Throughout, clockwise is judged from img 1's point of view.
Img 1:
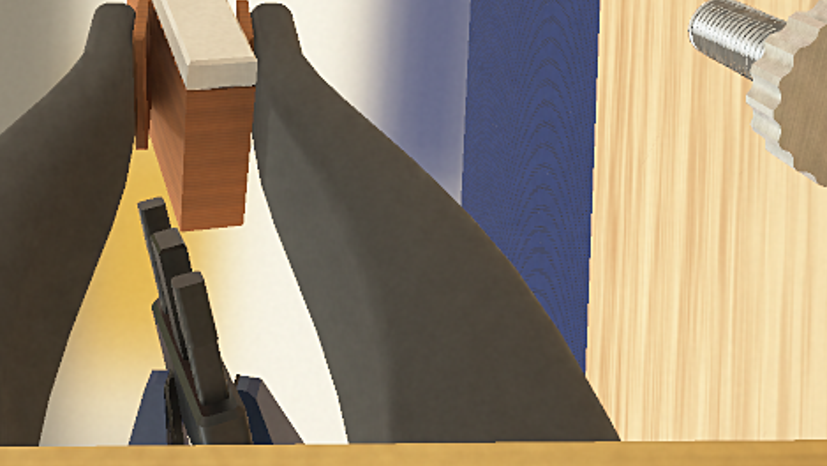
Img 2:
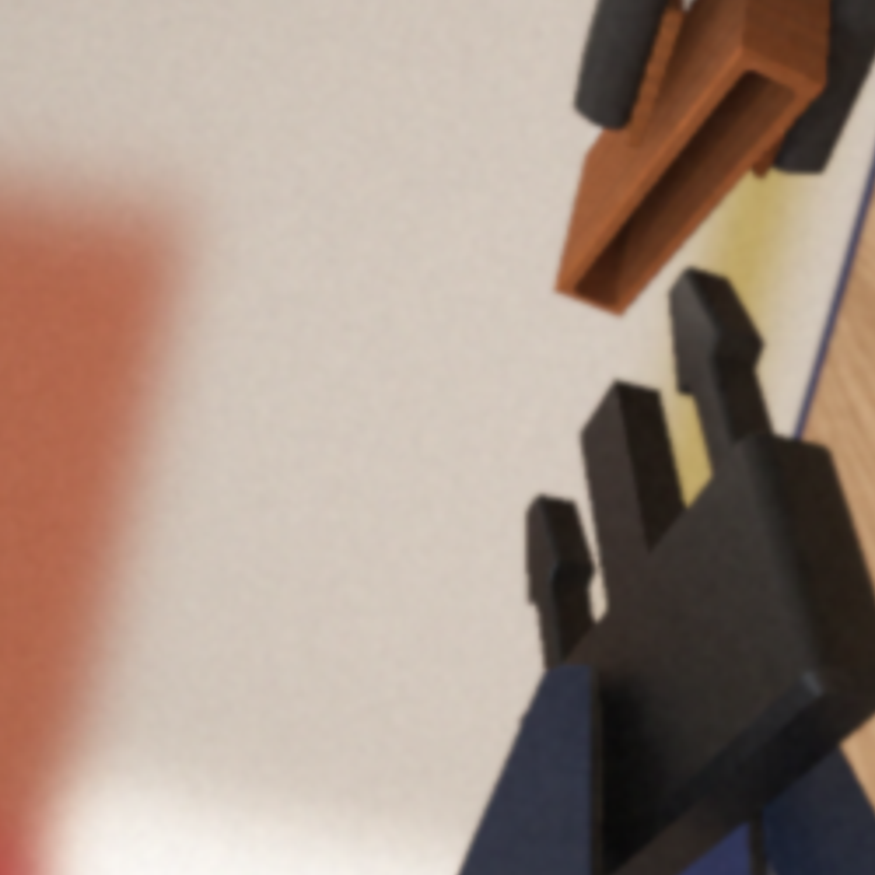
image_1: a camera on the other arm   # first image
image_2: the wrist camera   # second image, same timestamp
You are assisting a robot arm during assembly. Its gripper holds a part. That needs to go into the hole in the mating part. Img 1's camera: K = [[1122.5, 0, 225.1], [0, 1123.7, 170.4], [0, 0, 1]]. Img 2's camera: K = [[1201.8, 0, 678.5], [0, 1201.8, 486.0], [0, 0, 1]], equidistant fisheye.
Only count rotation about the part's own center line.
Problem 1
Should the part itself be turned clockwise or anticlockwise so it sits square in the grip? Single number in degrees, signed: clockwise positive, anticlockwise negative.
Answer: 26
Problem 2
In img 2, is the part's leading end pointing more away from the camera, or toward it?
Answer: away
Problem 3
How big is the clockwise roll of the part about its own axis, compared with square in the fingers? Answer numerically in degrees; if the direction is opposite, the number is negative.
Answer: -26
